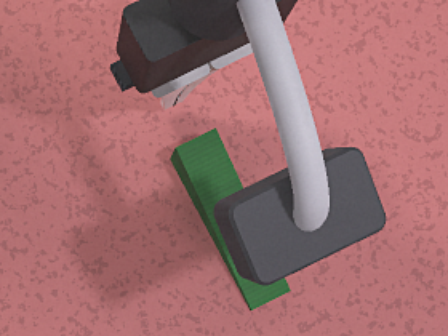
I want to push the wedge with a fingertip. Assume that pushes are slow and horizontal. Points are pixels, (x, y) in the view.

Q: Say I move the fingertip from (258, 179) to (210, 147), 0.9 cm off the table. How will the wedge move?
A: It slides, and turns counterclockwise by about 10° (seen from above).
